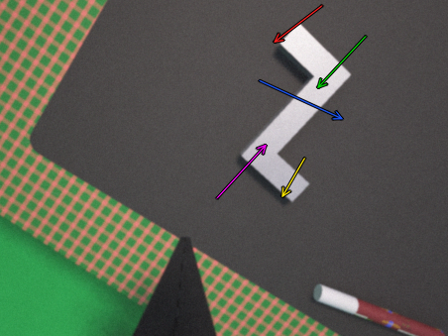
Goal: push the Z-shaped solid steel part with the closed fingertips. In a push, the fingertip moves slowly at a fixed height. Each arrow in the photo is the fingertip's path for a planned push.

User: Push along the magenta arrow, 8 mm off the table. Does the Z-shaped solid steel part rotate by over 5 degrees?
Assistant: No
